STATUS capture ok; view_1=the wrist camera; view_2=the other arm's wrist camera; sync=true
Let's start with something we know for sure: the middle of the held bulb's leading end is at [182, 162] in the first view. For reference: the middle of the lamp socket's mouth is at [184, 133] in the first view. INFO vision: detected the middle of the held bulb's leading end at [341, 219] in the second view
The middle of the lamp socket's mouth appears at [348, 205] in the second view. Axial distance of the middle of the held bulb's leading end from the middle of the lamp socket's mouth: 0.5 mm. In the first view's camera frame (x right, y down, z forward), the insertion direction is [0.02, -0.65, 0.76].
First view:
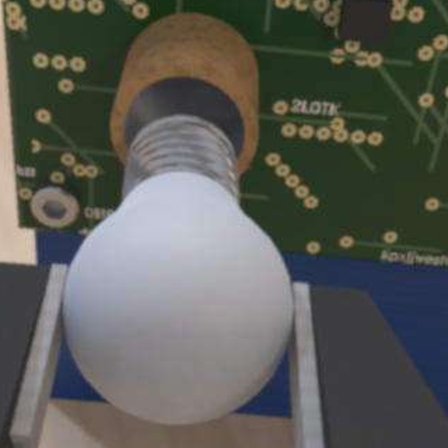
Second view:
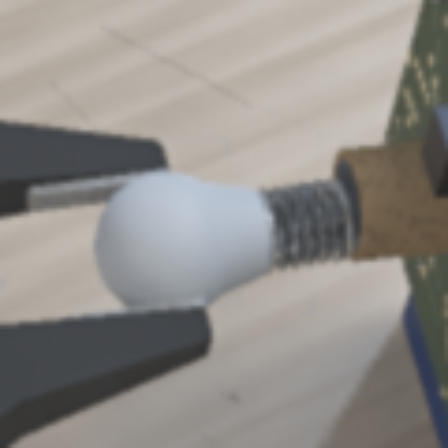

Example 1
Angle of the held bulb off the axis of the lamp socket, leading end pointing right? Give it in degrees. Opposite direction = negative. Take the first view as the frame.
-3
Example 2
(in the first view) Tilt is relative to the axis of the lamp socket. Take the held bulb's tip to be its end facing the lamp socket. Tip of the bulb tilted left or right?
Left
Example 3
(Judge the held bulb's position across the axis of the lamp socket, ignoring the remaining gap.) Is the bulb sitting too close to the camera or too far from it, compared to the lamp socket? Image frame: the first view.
Too far
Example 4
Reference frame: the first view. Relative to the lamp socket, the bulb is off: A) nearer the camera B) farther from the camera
B
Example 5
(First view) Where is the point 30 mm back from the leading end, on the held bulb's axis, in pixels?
[178, 350]
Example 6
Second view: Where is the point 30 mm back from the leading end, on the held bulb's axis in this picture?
[129, 251]
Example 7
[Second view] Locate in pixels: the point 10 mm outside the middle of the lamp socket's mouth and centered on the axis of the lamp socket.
[276, 212]
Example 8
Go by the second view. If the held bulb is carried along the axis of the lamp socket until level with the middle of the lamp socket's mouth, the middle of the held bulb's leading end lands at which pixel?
[344, 218]
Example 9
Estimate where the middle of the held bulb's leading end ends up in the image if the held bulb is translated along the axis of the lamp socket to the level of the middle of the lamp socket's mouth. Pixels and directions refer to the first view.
[182, 160]
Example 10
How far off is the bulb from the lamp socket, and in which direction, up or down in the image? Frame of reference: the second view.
1.8 mm down
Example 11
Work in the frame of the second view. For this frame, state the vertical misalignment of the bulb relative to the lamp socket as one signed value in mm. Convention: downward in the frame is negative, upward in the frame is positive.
-1.8 mm
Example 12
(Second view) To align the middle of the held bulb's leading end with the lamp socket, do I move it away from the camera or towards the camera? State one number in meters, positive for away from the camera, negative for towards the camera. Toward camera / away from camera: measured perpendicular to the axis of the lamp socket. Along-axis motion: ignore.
-0.0028
